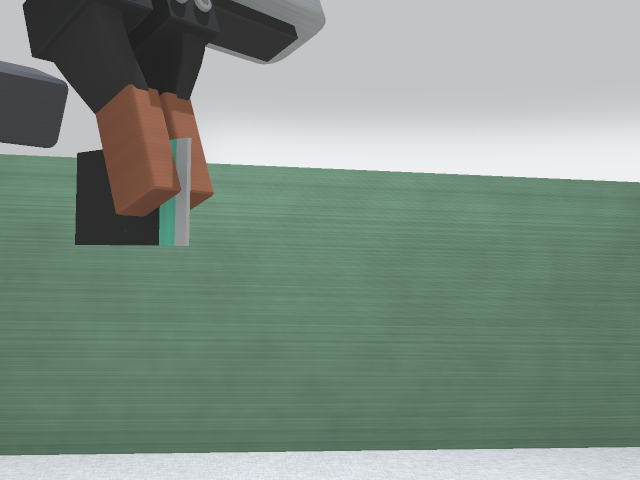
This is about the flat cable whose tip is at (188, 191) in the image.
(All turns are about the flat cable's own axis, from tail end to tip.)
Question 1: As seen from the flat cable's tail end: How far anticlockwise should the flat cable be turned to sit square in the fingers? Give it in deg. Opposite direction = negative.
0.0
